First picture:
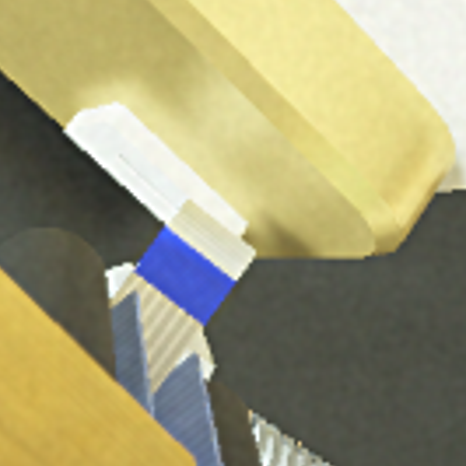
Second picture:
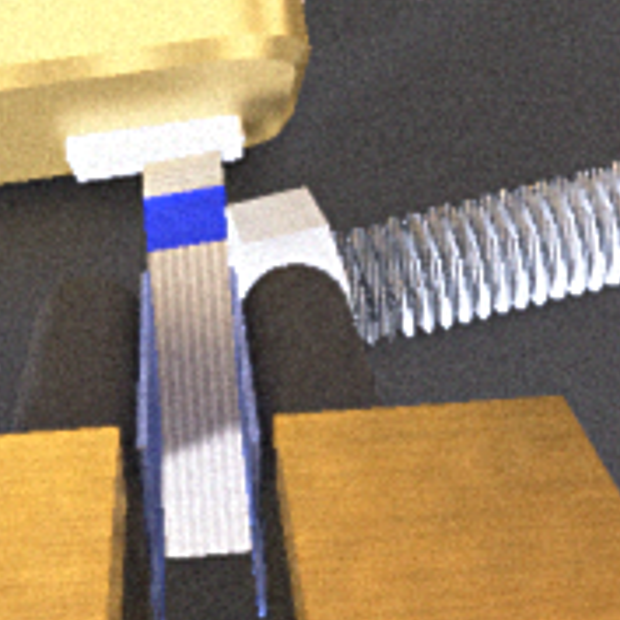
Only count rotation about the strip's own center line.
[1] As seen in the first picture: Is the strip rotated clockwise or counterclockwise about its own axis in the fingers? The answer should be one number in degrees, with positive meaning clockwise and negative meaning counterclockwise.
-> -18
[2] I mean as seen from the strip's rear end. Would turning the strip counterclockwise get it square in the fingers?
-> no
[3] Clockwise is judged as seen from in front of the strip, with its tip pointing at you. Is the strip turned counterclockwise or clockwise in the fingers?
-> clockwise
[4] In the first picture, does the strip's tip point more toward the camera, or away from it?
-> away
